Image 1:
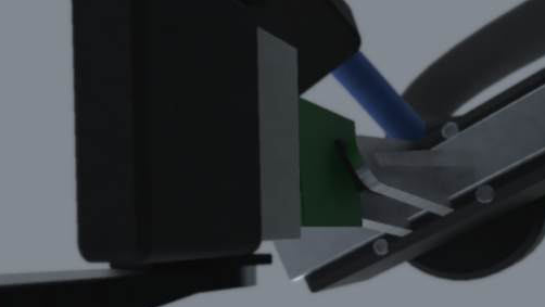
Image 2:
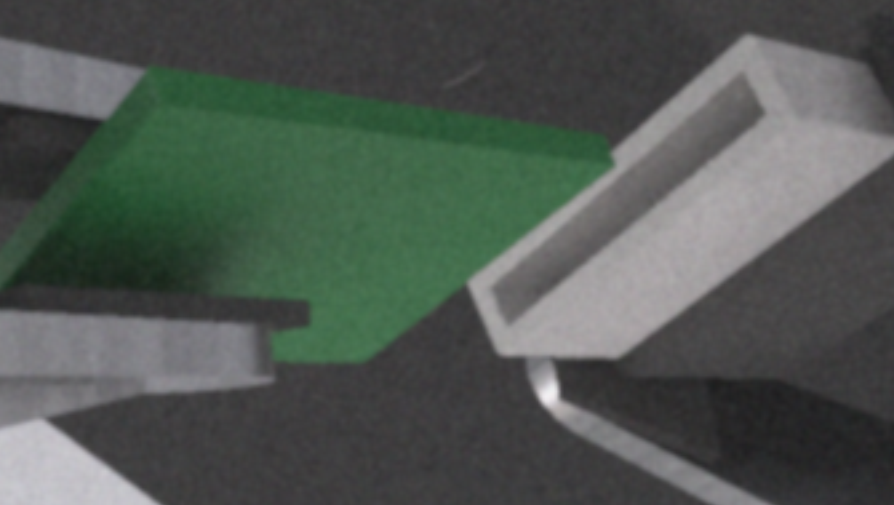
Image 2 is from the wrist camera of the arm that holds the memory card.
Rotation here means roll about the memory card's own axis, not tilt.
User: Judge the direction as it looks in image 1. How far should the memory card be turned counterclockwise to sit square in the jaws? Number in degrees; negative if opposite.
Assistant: 22

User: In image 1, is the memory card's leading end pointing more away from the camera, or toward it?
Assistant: Toward

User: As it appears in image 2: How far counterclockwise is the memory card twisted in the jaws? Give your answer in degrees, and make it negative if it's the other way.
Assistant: 22

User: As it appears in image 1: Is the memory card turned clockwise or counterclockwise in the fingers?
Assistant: Clockwise

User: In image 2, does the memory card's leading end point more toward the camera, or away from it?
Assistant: Away
